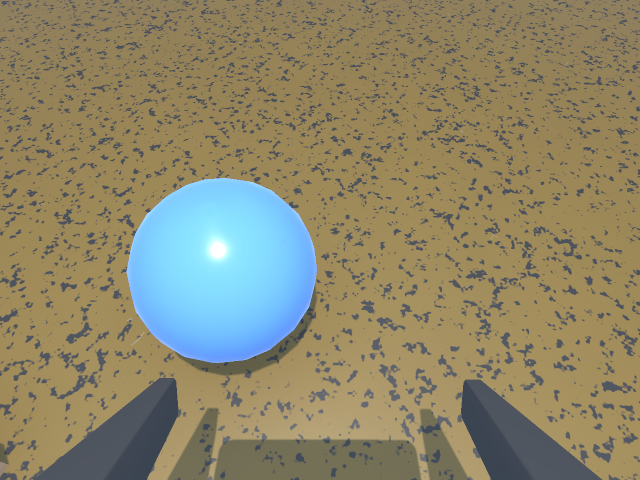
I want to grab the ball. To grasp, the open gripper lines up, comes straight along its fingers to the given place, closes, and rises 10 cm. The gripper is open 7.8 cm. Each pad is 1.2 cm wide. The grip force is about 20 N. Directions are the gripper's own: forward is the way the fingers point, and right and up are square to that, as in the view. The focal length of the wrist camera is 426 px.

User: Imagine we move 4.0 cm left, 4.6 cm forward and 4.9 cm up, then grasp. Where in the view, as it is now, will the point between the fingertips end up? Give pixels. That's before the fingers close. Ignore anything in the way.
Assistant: (207, 195)

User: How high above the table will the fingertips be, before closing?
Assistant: 7.2 cm

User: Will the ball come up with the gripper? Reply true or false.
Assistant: false

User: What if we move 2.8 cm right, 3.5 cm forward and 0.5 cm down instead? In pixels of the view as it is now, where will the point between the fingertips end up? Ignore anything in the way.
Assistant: (398, 352)

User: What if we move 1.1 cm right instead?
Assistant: (358, 396)

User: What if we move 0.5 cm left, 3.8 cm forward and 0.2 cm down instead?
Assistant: (307, 340)

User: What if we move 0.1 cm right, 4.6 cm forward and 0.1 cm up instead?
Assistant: (322, 323)

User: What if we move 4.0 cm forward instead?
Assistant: (320, 333)

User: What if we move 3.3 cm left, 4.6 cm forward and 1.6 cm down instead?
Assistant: (234, 363)

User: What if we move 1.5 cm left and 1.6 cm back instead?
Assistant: (257, 435)
